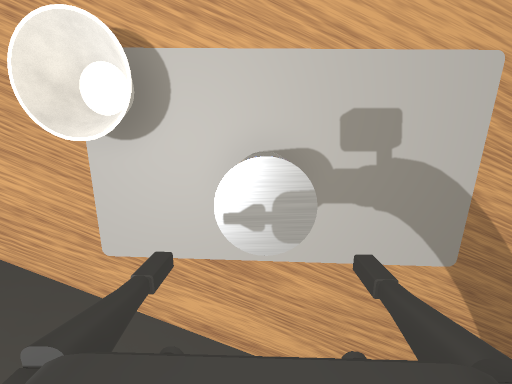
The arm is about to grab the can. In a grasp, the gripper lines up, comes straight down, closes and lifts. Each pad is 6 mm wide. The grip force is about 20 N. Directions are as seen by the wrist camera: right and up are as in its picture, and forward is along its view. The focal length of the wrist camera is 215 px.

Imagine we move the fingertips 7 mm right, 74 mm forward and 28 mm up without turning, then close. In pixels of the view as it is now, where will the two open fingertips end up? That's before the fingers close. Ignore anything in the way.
(216, 197) and (320, 197)

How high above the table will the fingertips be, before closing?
88 mm

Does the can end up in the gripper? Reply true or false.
true
